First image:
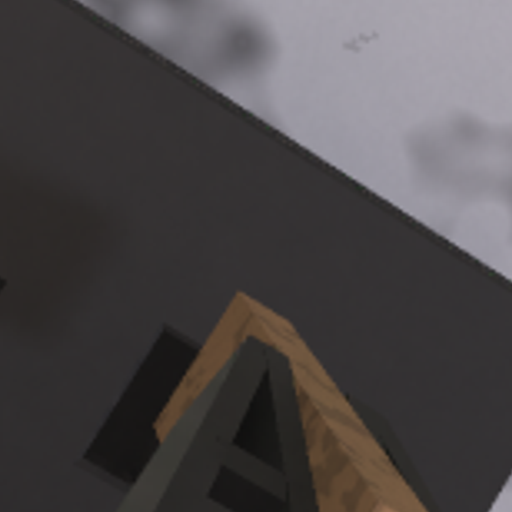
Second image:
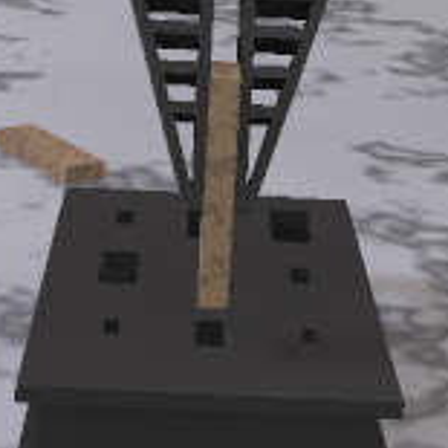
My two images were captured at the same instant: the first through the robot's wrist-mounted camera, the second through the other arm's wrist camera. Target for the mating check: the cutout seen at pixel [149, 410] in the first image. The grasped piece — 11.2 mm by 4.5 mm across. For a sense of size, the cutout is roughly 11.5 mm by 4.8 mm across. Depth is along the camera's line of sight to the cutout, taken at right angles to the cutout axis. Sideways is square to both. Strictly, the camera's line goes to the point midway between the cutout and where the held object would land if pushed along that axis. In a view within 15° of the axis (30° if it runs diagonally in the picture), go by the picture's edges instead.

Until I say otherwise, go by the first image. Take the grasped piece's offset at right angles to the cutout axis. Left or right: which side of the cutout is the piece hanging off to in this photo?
right
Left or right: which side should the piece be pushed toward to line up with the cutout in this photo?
left
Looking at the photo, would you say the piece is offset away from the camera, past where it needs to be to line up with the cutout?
No
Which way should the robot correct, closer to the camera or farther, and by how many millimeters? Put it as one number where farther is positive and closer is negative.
+3.7 mm
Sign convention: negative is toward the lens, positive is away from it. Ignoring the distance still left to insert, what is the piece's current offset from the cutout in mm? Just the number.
-3.7
